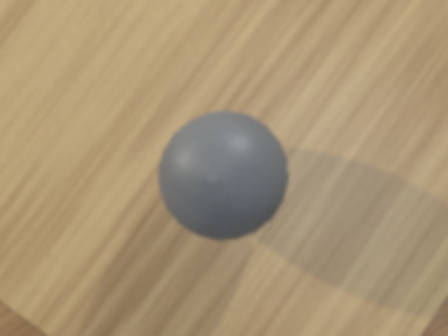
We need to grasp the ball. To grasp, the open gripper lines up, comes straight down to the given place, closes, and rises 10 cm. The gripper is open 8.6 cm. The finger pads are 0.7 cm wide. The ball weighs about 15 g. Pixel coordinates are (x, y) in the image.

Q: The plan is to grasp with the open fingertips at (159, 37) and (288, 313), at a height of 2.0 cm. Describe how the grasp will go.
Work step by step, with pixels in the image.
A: Way in: clear.
The fingers overlap it by 1.6 cm from their tips.
Width at the pads: 3.5 cm
Once gripped, the pads press on it about 10° from head-on.
Weight: about 15 g
Center of mass: (224, 175), 0.0 cm horizontally from the middle of where it's gripped
The pads can hold that.
Answer: It's held firmly, and lifts cleanly.
